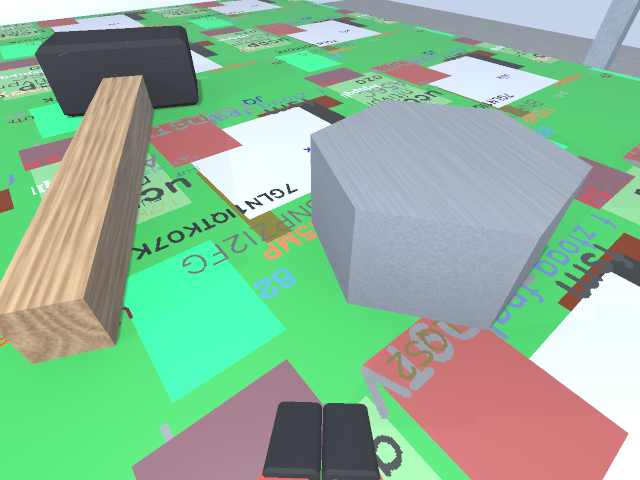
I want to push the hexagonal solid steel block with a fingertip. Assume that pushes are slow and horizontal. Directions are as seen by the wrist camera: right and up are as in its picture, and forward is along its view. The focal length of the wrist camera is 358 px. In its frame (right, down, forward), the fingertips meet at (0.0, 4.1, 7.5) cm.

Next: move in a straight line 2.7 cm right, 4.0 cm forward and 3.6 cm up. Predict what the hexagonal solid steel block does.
It slides along with almost no turn.

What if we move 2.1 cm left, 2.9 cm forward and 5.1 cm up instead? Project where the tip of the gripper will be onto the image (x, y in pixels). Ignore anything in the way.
(247, 204)
